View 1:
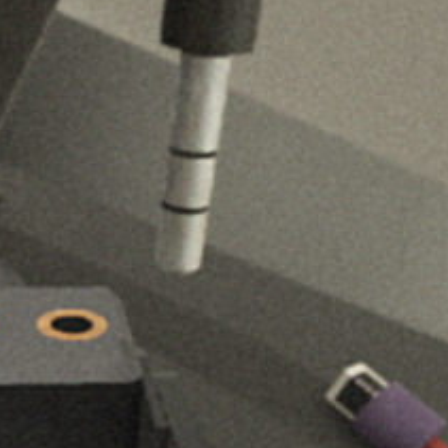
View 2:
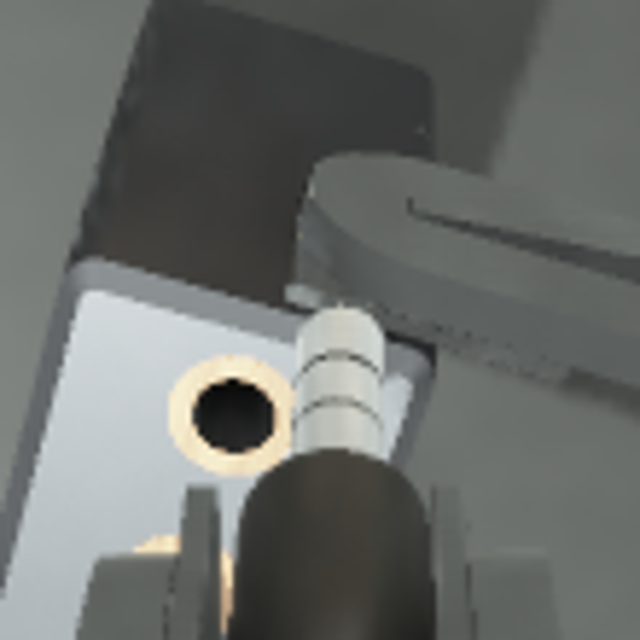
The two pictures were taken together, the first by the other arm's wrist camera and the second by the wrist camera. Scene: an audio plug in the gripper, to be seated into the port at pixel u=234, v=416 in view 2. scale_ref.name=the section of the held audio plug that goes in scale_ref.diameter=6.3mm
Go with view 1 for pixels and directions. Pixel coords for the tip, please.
x=176, y=268
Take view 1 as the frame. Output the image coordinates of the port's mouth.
x=71, y=324
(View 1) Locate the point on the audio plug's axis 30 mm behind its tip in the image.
x=206, y=45
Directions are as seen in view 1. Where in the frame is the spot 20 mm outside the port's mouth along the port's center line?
x=75, y=196
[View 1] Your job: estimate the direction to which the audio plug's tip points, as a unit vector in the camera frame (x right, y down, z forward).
[-0.06, 0.87, 0.48]
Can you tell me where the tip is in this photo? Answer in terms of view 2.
x=341, y=341
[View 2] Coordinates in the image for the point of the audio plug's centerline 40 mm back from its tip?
x=331, y=614
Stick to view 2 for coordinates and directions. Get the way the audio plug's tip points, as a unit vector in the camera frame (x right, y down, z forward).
[-0.05, -0.48, 0.87]
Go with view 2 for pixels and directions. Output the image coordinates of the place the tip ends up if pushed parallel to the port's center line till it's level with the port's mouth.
x=345, y=279
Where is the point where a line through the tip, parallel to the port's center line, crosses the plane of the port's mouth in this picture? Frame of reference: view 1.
x=169, y=338
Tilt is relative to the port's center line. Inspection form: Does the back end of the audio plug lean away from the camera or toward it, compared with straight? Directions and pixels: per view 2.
The back end leans 2° toward the camera.
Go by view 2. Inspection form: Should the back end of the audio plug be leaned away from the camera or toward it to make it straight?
The back end should be leaned 2° away from the camera.
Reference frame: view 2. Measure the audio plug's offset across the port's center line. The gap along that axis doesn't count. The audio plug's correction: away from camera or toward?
Away from the camera.
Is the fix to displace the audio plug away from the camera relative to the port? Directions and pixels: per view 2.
Yes
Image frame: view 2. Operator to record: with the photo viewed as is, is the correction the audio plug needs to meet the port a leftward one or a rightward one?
Leftward
